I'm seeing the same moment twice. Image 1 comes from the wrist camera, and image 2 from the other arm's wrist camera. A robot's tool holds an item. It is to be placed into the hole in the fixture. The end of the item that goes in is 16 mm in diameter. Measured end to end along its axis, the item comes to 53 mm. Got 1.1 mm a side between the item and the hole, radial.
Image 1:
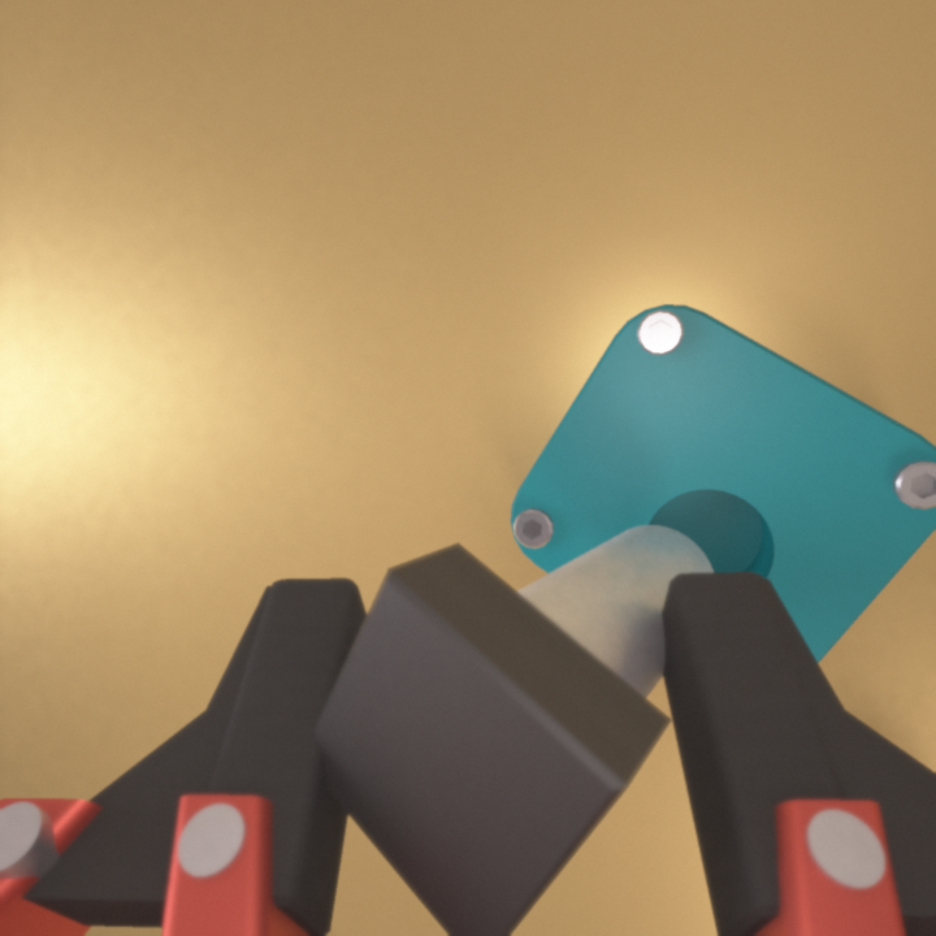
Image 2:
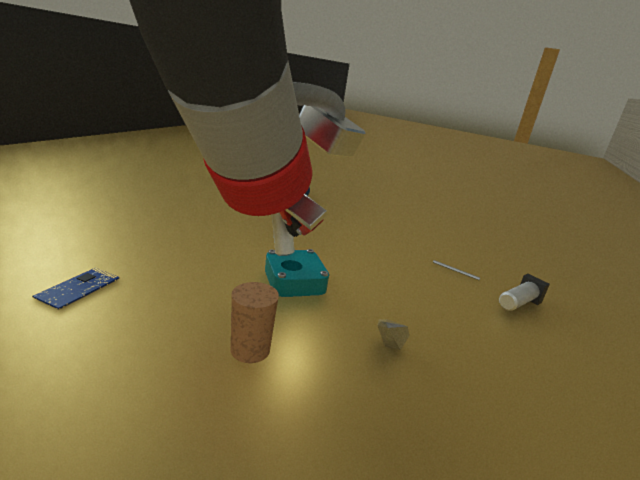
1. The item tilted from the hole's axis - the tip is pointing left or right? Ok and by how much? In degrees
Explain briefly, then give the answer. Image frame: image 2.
Tip at (285, 254)
30 mm back along its center line: (281, 218)
If it were straight, that would be at (289, 220)
The difference has a component of 7.6 px left
At about 1.25 px/mm, that's 7.6 / 1.25 = 6.1 mm
Its back end leans asin(6.1 / 30) = 12° that way, so its tip points right
Answer: 12° right
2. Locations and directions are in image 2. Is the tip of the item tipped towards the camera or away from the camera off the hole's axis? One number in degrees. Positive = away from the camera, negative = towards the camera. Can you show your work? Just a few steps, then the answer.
Tip at (285, 254)
30 mm back along its center line: (281, 218)
If it were straight, that would be at (289, 220)
The difference has a component of 2.8 px away from the camera
At about 0.46 px/mm, that's 2.8 / 0.46 = 6.1 mm
Its back end leans asin(6.1 / 30) = 12° that way, so its tip points towards the camera
Answer: -12
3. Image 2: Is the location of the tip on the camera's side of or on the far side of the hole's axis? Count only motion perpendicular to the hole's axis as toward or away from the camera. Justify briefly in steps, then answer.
Image 2: tip at (285, 254), hole at (291, 265)
Image 1: tip at (659, 579), hole at (707, 549)
Let g be the gap along the axis, d the offset away from image 2's camera, and s the offset to the right in image 2
s ≈ -6.6 mm
In image 2 it looks 8.7 mm out along the axis: 0.88 g + 0.47 d + 0.01 s = 8.7
In image 1 it looks 2.8 mm out along the axis: 0.27 g - 0.86 d - 0.43 s = 2.8
Solving: g = 8.5 mm, d = 2.7 mm
Answer: Far side
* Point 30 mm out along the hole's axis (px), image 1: (726, 626)
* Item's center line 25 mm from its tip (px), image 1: (587, 639)
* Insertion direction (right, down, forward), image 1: [0.30, -0.14, 0.94]
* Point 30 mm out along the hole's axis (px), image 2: (296, 232)
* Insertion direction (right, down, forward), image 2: [-0.14, 0.91, 0.39]
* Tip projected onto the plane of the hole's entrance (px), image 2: (284, 263)
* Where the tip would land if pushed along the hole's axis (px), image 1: (659, 561)
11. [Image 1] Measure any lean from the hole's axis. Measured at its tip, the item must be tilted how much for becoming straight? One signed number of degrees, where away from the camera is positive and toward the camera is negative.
-3°
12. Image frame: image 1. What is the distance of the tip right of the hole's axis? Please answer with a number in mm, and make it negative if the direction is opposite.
-7.0
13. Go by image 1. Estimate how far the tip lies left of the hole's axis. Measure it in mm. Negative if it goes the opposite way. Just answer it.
7.0
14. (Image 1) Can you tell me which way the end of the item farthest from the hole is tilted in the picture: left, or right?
Left
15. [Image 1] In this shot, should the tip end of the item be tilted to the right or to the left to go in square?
It should be tilted to the left.
